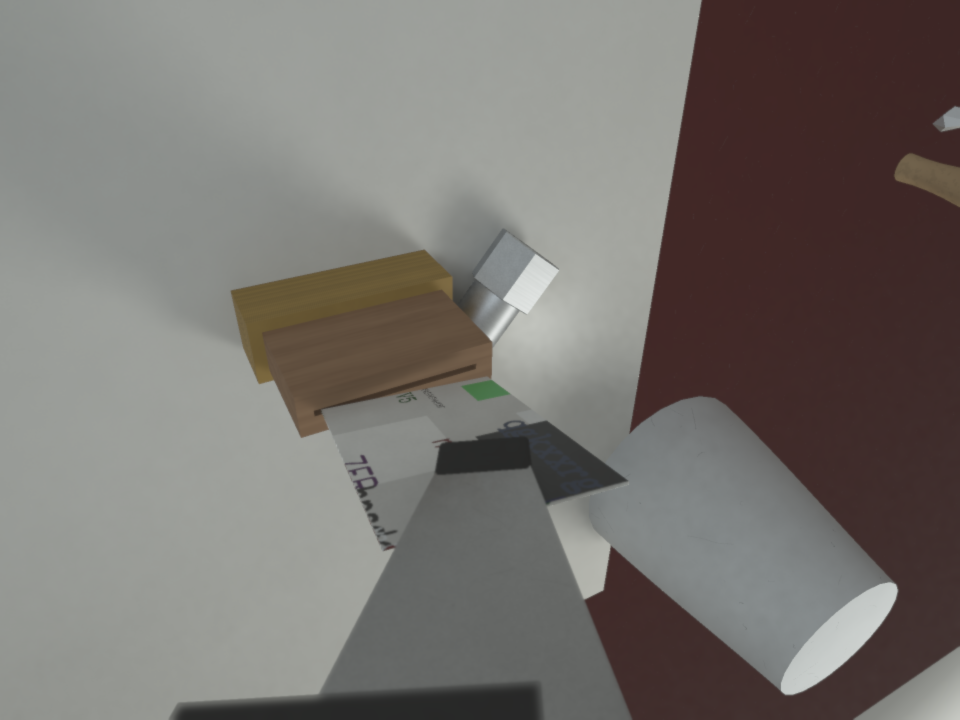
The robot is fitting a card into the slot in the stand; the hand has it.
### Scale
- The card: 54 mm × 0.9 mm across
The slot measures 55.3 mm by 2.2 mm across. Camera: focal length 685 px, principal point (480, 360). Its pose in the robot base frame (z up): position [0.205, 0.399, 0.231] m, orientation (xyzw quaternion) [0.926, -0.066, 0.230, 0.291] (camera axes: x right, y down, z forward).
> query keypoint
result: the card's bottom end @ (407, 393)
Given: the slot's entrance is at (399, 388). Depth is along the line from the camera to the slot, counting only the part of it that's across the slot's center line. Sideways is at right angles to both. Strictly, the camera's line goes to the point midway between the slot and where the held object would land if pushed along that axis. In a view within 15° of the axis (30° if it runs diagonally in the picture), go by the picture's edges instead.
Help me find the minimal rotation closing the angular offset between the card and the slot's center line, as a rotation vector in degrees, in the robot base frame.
[19, 6, 0]

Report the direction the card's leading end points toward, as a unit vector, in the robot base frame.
[0.11, -0.32, -0.94]

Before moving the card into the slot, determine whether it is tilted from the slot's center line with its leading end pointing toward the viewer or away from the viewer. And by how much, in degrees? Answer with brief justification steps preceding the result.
Leading end at (407, 393)
30 mm back along its center line: (434, 424)
If it were straight, that would be at (448, 451)
The difference has a component of 25.1 px toward the viewer
At about 2.46 px/mm, that's 25.1 / 2.46 = 10.2 mm
Its back end leans asin(10.2 / 30) = 20° that way, so its leading end points away from the viewer
Answer: 20 deg away

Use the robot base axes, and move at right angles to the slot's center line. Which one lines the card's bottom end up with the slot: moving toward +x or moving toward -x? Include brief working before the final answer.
Move to the right ≈ -1.3 mm, along [0.91, 0.41, 0.00]
Move away from the viewer ≈ -0.6 mm, along [0.41, -0.91, 0.00]
x: -1.3 × 0.91 + -0.6 × 0.41 = -1.4 mm
Answer: -x

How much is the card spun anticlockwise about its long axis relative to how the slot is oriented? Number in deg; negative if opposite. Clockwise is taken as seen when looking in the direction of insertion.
-2

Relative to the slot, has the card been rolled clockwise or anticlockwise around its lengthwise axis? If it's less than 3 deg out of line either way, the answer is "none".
none

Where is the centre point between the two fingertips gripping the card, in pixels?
(487, 476)

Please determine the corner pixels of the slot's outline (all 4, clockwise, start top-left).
(314, 410), (475, 363), (475, 369), (315, 416)

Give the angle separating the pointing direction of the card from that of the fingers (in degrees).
21

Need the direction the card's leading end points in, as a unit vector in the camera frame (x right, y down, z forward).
[-0.34, -0.24, 0.91]

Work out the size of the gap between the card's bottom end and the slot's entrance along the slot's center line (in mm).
3.5

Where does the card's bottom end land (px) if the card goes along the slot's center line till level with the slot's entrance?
(403, 387)
